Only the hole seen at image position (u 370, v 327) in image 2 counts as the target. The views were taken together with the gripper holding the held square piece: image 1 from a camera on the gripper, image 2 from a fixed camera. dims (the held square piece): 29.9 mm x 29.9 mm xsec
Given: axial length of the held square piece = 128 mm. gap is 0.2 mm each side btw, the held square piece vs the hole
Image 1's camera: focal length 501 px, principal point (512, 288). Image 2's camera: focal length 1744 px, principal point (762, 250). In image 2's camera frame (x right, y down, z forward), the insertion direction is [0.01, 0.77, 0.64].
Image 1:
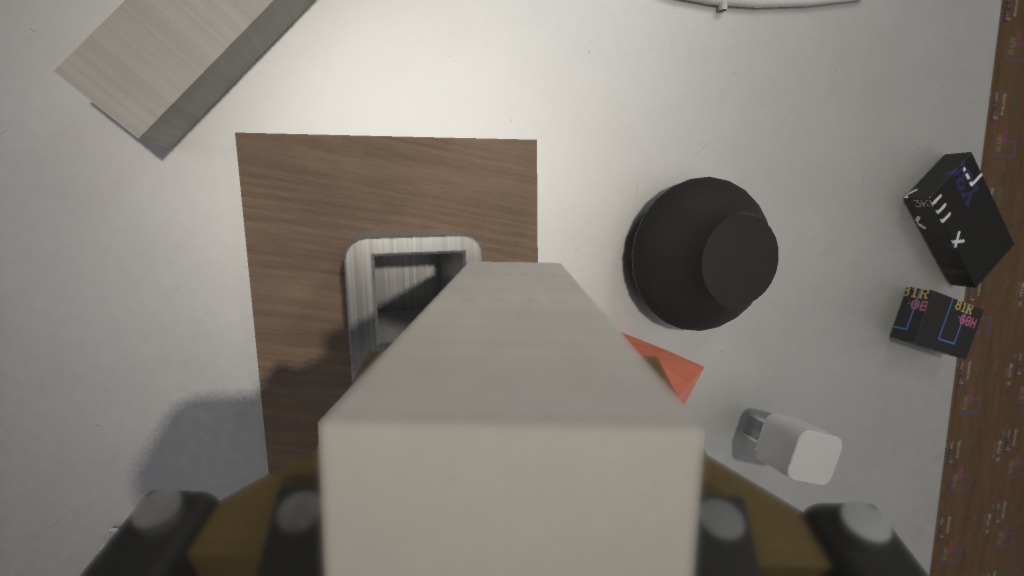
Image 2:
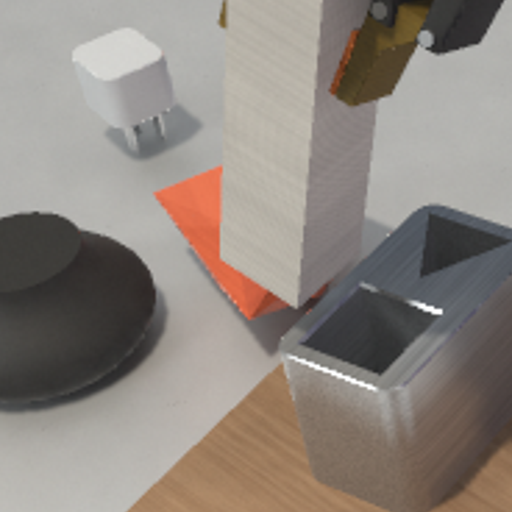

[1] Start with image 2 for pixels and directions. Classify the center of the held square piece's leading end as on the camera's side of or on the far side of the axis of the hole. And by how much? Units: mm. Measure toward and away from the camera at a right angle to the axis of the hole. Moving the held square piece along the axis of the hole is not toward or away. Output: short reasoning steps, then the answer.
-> Leading end at (290, 255), hole at (370, 327)
Gap along the axis ≈ 16.8 mm
Pushed straight in, it lands at (300, 296)
Its miss has a component of 45.1 px away from the camera
Scale that way ≈ 2.06 px/mm
Offset = 45.1 / 2.06 = 21.9 mm
Answer: 21.9 mm to the far side
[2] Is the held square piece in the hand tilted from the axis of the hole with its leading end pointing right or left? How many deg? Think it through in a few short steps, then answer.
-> Leading end at (290, 255)
50 mm back along its center line: (298, 144)
If it were straight, that would be at (259, 124)
The difference has a component of 34.6 px right
At about 3.55 px/mm, that's 34.6 / 3.55 = 9.7 mm
Its tail end leans asin(9.7 / 50) = 11° that way, so its leading end points left
Answer: 11° left
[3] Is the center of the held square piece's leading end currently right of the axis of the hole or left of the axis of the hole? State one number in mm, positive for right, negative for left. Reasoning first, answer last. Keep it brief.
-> Leading end at (290, 255), hole at (370, 327)
Gap along the axis ≈ 16.8 mm
Pushed straight in, it lands at (300, 296)
Its miss has a component of 61.5 px left
Scale that way ≈ 3.29 px/mm
Offset = 61.5 / 3.29 = 18.7 mm
Answer: -18.7
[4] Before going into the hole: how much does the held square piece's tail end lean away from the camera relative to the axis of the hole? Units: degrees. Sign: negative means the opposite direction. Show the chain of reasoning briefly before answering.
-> If it were straight, the held square piece would be seen about 52° from end-on
It's seen about 40° from end-on
Its tail end leans 52 - 40 = 12° towards the camera, so its leading end points away from the camera
Answer: -12
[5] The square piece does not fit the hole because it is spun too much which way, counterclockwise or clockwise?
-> clockwise
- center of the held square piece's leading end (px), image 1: (514, 306)
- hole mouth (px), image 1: (421, 298)
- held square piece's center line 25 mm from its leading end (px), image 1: (513, 323)
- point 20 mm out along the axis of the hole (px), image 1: (428, 308)
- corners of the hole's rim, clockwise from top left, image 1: (374, 256), (463, 253), (465, 336), (379, 344)
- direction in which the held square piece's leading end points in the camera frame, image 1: [0.01, -0.15, 0.99]
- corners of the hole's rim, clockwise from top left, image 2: (300, 342), (360, 284), (439, 312), (380, 372)
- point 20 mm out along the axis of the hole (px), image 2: (360, 278)
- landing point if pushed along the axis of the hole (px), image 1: (501, 298)
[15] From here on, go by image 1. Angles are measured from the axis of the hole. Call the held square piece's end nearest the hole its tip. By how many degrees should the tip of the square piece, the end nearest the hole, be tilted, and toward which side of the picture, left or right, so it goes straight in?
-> 17° to the left
